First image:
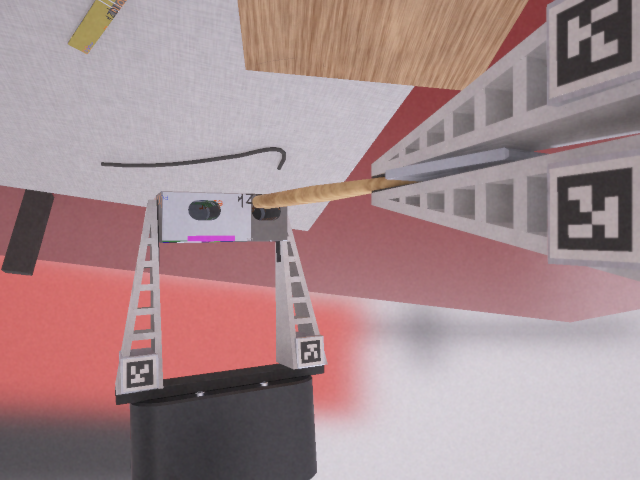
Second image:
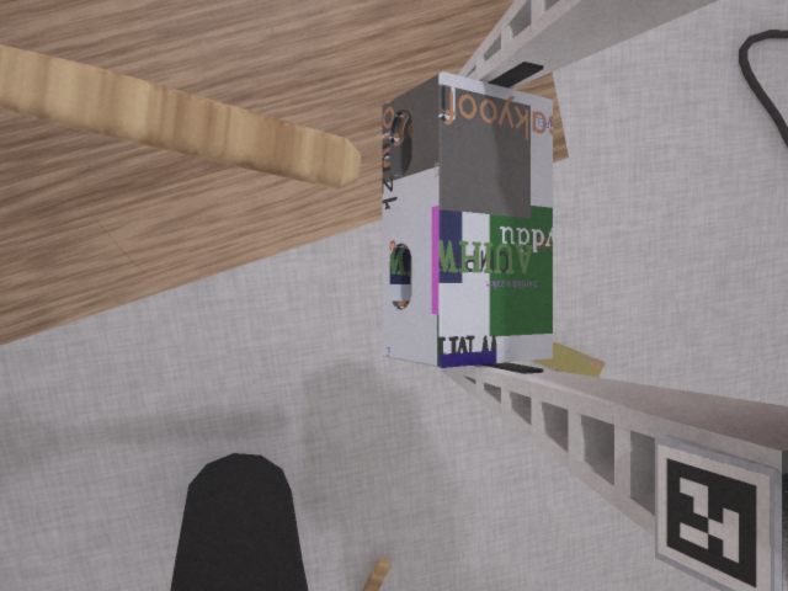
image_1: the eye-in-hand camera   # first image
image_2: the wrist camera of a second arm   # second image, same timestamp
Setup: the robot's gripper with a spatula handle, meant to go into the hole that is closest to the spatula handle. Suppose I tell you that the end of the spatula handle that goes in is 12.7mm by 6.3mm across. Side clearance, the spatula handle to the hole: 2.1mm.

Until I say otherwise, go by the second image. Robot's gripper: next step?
Tilt the spatula handle's back end 6° toward the bottom of the picture, pivoting on its leading end. Shift the spatula handle 7.5 mm toward the top of the picture and 1.9 mm nearer to the camera. Then push it straight in.
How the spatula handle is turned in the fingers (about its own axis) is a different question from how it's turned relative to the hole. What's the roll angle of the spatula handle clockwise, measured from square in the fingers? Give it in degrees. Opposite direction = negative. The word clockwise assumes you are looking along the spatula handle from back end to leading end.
0
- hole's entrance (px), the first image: [266, 211]
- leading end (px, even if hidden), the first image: [260, 202]
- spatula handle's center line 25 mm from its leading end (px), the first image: [282, 199]
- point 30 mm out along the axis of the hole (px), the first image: [286, 208]
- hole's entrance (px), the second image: [400, 143]
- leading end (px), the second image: [356, 167]
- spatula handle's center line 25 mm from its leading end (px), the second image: [258, 142]
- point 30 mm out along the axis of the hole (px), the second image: [287, 124]
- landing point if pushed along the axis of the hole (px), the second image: [392, 172]
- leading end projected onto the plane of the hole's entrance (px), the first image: [254, 203]
